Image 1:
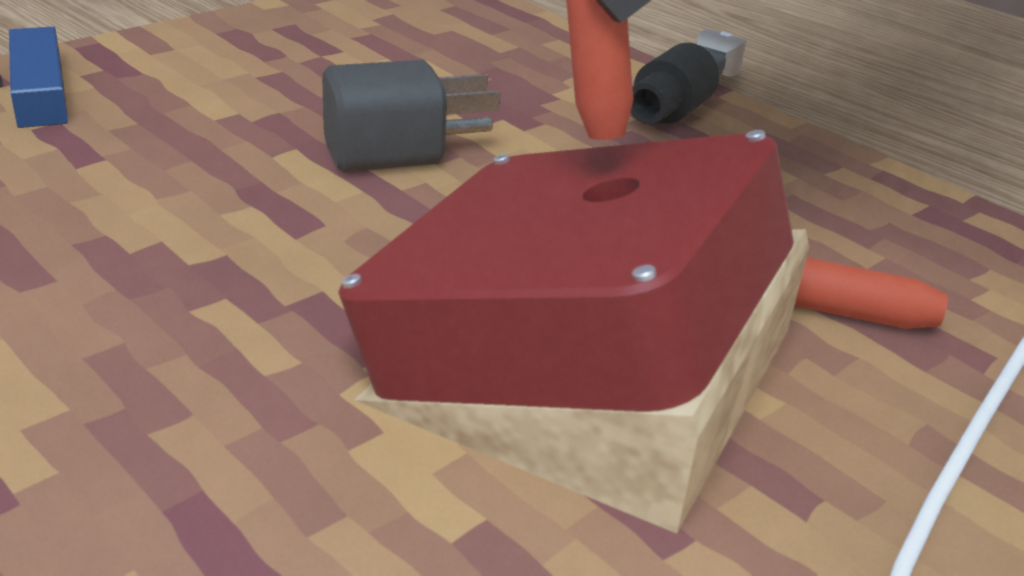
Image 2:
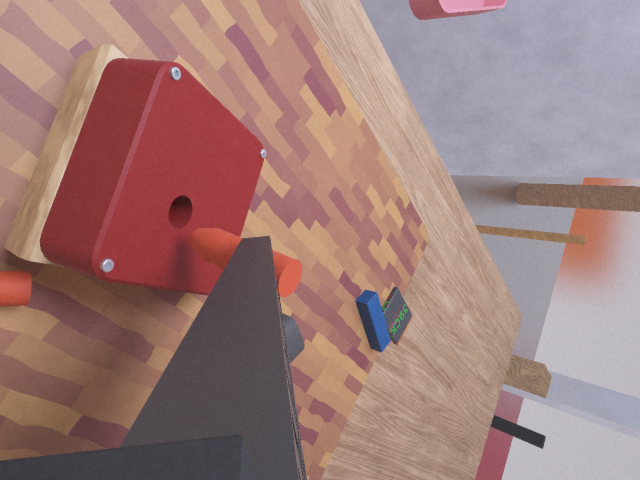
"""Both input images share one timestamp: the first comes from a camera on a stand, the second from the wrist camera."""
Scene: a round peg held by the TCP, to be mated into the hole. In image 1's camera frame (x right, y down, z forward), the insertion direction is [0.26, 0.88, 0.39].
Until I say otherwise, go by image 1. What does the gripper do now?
Tilt the round peg's rear end 9° left and 3° toward the camera, pivoting on its leading end. Shift the round peg 0.2 cm left and 0.8 cm toward the camera. Then guide it straight in.
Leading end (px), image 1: (606, 135)
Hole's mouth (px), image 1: (611, 189)
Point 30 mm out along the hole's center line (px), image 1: (580, 63)
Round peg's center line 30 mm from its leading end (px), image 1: (596, 2)
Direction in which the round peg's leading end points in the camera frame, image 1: [0.11, 0.93, 0.36]
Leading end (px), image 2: (198, 238)
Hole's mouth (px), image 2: (180, 212)
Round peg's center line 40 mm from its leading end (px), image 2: (278, 273)
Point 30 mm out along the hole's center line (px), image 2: (244, 227)
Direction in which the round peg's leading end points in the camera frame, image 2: [-0.83, -0.29, 0.48]
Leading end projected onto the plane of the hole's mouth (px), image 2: (177, 233)
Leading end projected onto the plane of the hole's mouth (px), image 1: (616, 176)
